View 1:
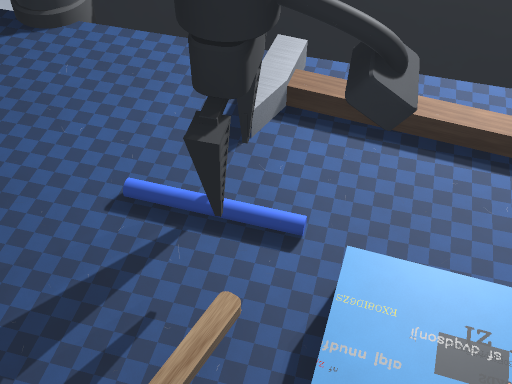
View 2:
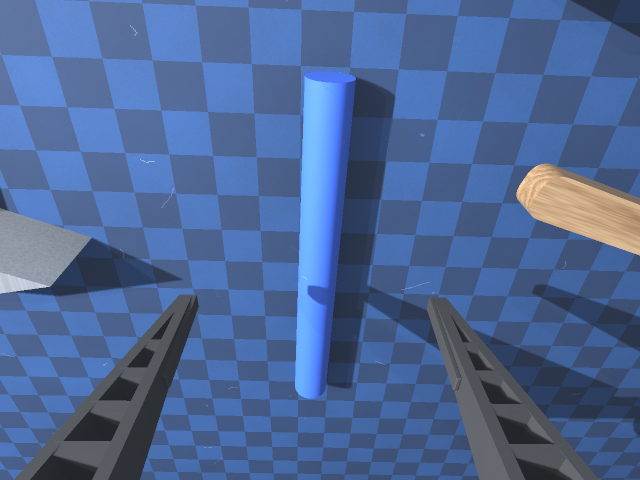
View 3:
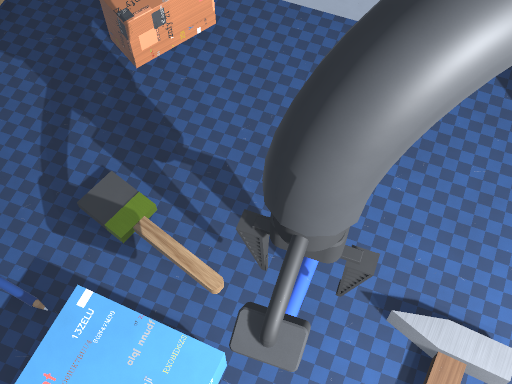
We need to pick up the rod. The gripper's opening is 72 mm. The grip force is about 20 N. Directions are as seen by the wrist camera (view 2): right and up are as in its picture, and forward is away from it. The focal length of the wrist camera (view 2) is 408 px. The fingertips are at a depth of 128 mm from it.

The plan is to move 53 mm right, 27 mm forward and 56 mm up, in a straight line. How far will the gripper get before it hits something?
About 52 mm

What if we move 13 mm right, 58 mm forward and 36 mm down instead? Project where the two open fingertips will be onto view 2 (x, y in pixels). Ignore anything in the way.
(265, 361) and (423, 363)

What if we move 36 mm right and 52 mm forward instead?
(315, 282) and (478, 284)

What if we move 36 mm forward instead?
(225, 286) and (403, 289)

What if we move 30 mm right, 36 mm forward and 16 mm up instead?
(299, 247) and (477, 249)
